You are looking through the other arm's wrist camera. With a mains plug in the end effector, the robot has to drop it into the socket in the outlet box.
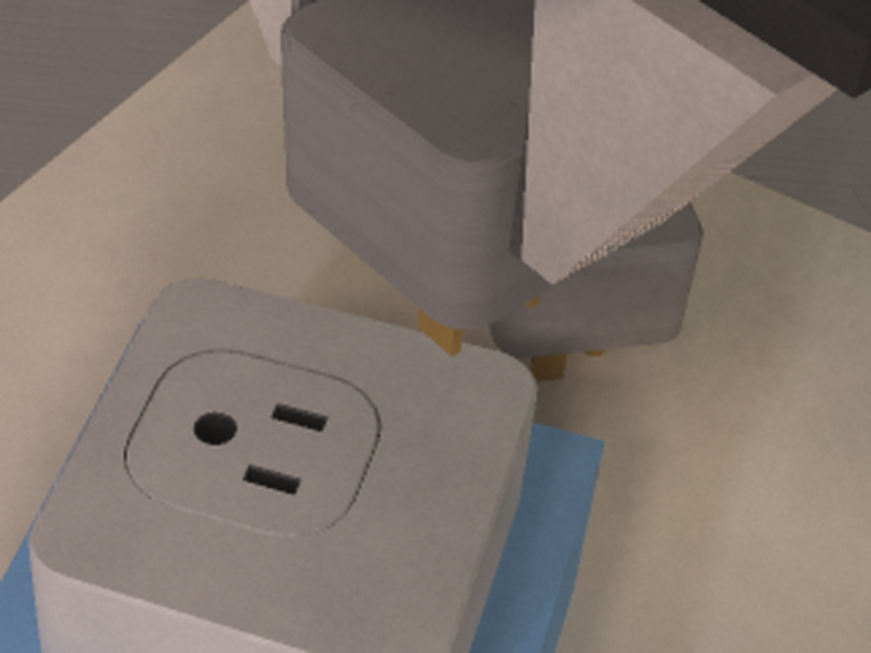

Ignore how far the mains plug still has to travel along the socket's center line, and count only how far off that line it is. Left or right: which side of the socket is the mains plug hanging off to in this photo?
right
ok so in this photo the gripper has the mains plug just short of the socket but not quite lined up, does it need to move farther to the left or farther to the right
farther to the left
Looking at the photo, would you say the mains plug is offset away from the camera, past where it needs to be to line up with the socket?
No
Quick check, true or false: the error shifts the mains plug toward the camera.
True
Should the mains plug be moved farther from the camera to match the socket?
Yes
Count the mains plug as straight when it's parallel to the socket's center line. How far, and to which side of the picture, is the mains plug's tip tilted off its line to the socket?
3° to the right
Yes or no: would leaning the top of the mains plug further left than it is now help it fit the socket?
no
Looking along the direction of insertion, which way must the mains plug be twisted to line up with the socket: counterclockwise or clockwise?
counterclockwise
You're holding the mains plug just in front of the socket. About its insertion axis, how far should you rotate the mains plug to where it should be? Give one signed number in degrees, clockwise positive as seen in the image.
-34°
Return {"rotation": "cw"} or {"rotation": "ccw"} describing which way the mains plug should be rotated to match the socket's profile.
{"rotation": "ccw"}
